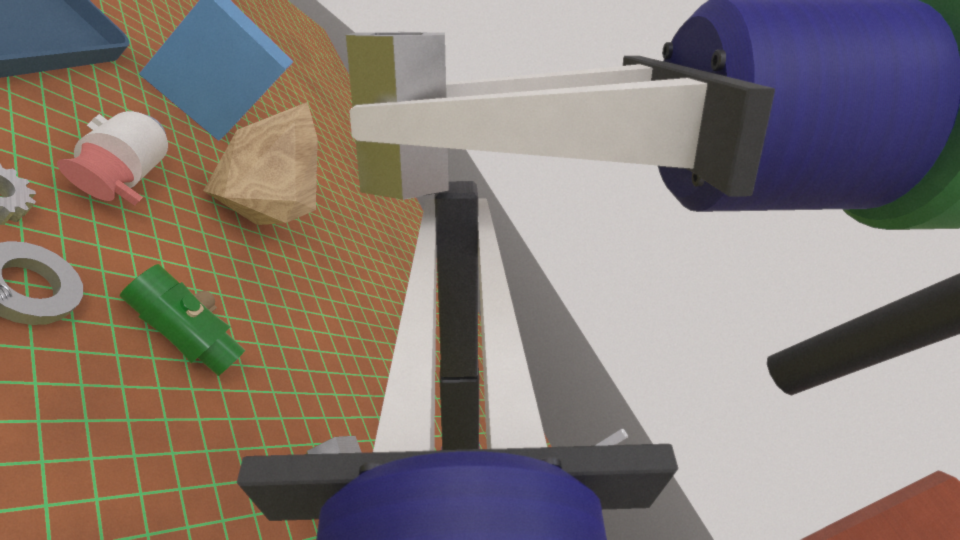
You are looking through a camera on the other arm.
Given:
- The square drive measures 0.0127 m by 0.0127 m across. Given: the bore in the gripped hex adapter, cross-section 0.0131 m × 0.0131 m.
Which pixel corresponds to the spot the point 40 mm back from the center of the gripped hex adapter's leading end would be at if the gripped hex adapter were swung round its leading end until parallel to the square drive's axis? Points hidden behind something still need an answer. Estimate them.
(397, 35)
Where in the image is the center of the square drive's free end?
(456, 186)
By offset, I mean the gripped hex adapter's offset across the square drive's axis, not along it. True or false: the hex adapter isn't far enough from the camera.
True
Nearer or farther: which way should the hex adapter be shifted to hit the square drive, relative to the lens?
Farther
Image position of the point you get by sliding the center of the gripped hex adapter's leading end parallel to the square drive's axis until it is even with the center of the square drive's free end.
(406, 191)
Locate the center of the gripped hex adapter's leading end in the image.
(406, 184)
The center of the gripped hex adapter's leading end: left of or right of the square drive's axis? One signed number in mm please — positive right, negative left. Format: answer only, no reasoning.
-14.6
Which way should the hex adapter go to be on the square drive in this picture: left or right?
right
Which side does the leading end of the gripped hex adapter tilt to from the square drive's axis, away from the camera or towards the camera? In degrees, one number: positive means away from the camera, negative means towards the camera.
-3.0
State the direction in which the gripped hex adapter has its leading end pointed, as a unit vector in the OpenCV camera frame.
[0.00, 0.91, 0.43]
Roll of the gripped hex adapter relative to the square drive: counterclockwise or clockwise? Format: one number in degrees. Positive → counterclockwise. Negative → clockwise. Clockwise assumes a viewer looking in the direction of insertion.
+0.9
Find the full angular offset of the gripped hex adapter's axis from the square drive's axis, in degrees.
3.0°
